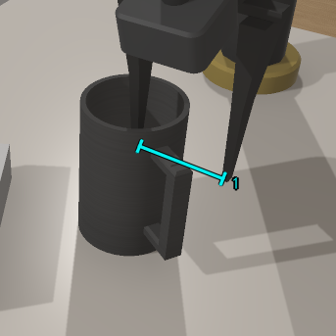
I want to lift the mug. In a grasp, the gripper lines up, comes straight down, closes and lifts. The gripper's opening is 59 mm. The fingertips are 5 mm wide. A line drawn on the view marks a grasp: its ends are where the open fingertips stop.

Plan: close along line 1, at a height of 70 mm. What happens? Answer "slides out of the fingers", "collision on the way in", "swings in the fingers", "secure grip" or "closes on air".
secure grip
